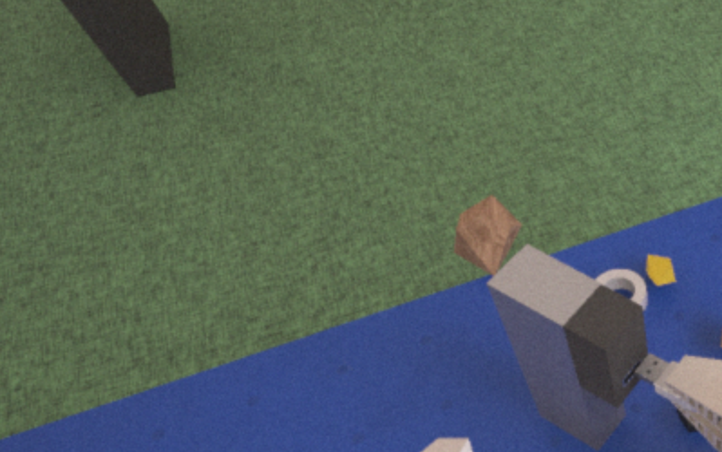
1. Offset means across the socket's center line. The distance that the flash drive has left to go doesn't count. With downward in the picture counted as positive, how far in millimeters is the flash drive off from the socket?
-5.5 mm
